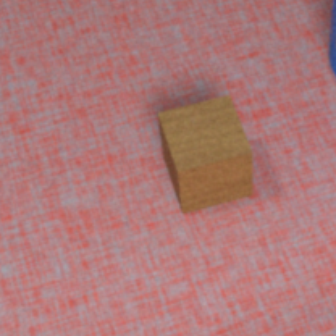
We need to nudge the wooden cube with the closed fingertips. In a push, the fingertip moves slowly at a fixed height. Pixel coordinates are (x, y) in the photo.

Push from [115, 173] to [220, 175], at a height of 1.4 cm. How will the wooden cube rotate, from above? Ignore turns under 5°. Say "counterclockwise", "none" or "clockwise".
counterclockwise
